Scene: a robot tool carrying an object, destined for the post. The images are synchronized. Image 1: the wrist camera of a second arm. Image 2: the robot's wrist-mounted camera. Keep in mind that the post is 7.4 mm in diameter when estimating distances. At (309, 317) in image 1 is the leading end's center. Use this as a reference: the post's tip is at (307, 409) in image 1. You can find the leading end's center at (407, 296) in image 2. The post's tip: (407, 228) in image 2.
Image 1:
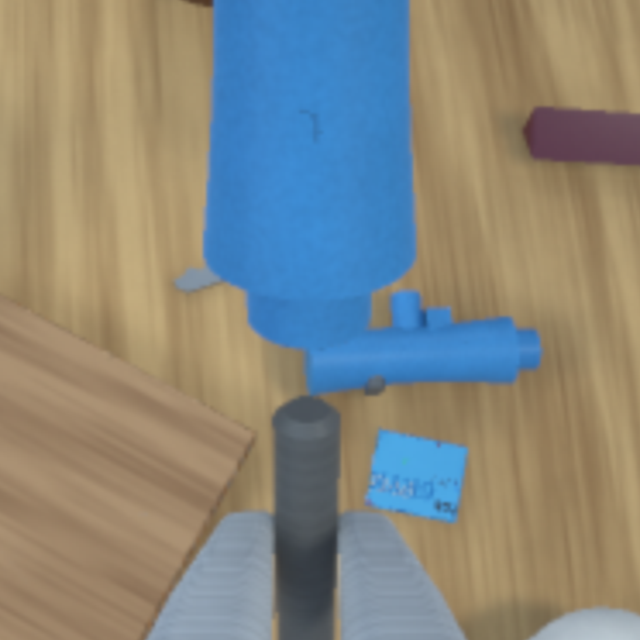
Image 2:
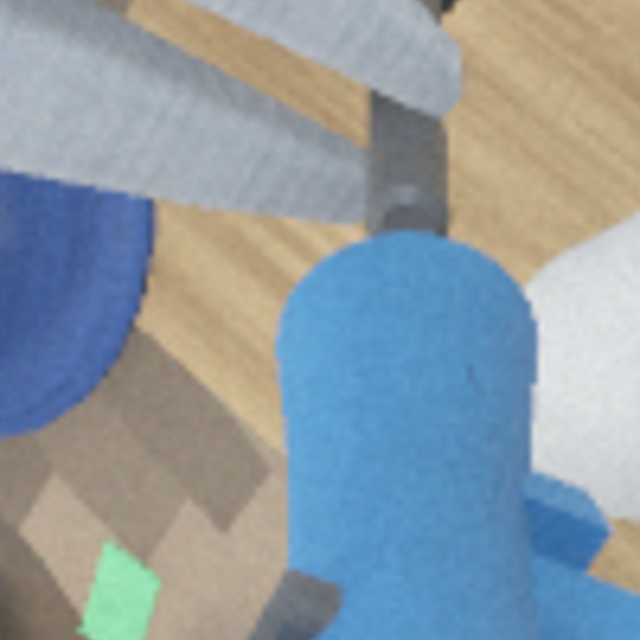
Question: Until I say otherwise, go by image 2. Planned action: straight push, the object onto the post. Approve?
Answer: Yes. It's lined up and straight, so guide it straight on.
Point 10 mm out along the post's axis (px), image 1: (307, 329)
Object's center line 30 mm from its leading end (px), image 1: (311, 31)
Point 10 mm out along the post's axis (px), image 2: (408, 285)
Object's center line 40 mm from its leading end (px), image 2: (410, 596)
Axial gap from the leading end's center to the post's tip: 11.5 mm
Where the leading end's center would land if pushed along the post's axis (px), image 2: (406, 229)
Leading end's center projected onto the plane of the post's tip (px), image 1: (308, 409)
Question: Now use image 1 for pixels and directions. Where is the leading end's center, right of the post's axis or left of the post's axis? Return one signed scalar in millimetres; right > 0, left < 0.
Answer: 0.1
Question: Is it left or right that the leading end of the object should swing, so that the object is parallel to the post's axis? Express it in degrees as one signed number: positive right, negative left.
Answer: 0
